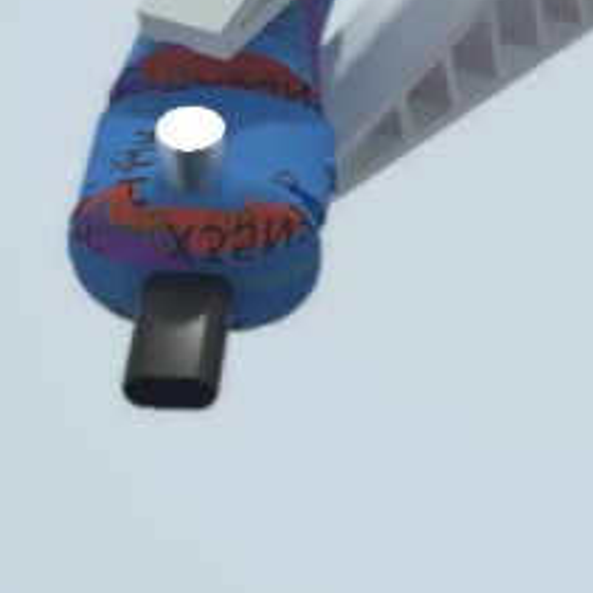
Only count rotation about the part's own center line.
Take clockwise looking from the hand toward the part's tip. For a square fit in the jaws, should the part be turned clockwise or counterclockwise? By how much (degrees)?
clockwise, 11°
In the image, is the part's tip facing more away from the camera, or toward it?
toward
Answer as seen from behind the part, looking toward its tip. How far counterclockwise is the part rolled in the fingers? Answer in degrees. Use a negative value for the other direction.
11
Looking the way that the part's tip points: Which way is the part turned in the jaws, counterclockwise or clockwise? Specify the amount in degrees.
counterclockwise, 11°
